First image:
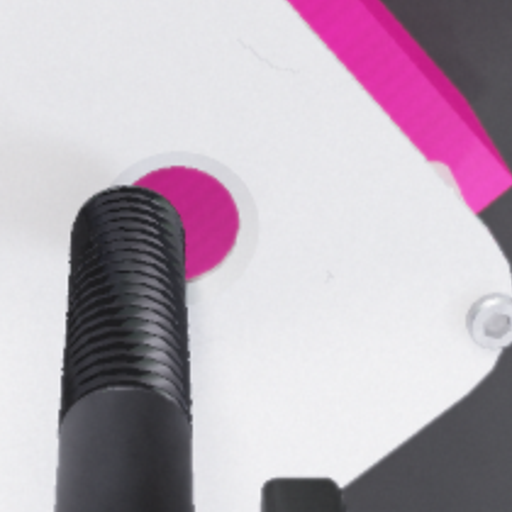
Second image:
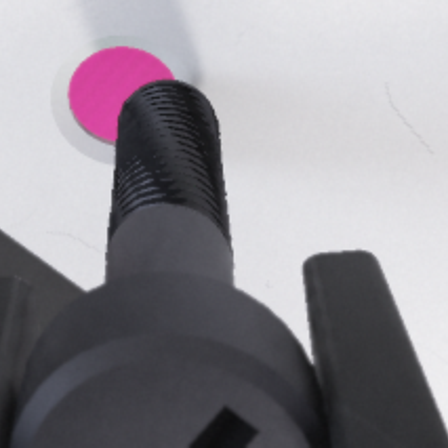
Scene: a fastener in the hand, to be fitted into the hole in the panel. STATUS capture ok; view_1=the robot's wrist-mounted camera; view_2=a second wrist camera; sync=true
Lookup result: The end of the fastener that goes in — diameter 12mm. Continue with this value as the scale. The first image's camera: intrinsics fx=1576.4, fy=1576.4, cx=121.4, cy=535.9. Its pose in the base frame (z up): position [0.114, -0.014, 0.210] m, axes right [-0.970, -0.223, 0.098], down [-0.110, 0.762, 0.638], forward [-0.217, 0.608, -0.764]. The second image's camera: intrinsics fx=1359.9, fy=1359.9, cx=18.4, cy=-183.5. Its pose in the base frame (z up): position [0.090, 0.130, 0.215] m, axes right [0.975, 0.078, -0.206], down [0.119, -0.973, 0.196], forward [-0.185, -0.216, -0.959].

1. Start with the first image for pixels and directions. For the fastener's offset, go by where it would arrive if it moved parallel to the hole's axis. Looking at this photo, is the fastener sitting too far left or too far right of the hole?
It's sitting too far left.
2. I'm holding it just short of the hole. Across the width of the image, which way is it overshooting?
To the left.
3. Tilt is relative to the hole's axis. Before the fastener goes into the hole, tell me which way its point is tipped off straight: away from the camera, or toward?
Toward
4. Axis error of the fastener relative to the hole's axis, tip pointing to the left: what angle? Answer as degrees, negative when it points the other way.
-1
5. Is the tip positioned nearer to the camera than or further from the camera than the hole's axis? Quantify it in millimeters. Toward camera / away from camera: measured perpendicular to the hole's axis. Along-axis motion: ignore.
nearer, 1.7 mm
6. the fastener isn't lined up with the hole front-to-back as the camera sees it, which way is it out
forward, toward the camera
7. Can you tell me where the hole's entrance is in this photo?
(176, 231)
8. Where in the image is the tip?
(128, 232)
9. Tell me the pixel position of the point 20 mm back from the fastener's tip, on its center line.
(126, 344)
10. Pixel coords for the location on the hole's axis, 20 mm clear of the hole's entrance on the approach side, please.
(183, 314)
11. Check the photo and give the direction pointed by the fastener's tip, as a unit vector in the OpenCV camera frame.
[0.01, -0.67, 0.74]
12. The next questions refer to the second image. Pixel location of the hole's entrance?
(123, 101)
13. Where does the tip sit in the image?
(168, 125)
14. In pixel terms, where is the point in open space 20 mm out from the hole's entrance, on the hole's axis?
(118, 192)
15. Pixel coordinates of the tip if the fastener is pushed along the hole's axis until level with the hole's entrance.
(167, 108)
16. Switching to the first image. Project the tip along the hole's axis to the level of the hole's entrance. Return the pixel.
(127, 217)
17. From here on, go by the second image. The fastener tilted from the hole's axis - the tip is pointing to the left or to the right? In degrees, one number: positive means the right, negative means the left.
0
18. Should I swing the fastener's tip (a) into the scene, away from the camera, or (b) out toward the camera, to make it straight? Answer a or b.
b
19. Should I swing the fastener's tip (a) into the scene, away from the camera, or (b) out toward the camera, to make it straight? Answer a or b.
b
